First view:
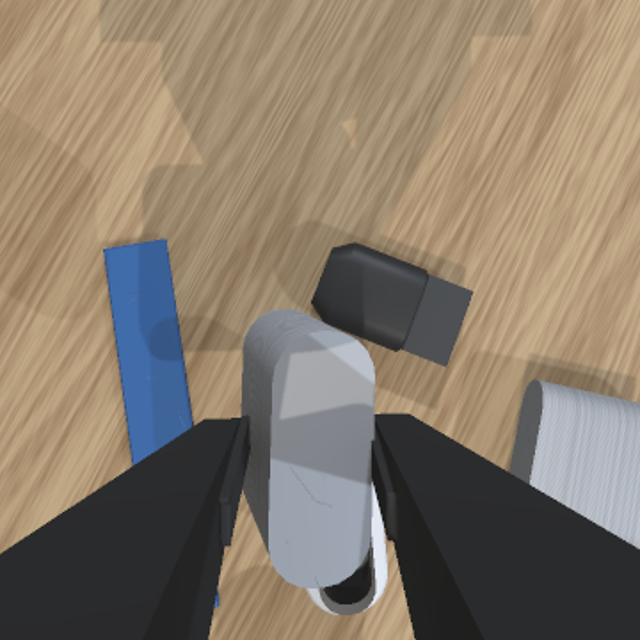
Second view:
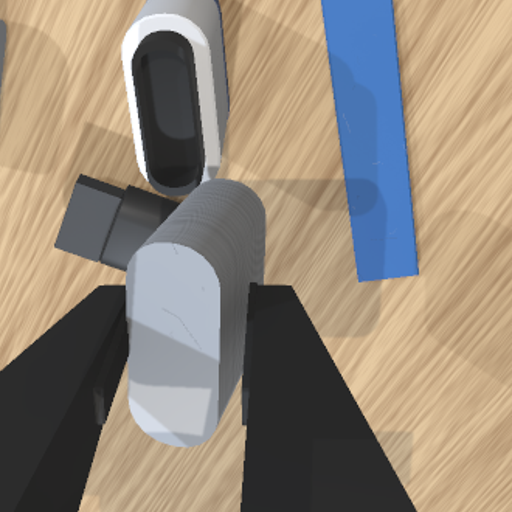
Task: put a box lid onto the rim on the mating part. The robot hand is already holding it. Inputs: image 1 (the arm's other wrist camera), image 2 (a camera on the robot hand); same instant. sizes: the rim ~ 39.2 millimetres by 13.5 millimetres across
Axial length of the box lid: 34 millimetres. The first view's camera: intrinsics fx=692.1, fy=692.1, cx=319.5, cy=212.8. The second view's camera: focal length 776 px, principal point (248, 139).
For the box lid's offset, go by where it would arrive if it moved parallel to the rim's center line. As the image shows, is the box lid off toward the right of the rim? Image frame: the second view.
Yes
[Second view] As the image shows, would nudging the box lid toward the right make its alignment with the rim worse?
Yes
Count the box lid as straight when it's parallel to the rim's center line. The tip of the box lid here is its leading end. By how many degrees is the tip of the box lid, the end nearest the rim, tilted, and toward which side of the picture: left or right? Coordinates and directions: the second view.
14° to the right
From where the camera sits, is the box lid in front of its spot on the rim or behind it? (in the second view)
behind
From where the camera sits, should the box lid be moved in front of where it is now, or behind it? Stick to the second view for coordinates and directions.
in front
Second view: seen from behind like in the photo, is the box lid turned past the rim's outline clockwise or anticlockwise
clockwise
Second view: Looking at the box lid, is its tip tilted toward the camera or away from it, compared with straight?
away
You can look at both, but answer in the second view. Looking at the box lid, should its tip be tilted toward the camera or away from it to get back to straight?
toward
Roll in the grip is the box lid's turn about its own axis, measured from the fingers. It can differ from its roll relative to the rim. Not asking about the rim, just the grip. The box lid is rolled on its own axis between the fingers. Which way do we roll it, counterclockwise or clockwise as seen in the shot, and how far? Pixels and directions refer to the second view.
Counterclockwise, 3°
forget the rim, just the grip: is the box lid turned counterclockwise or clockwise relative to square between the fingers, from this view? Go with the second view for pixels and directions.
clockwise
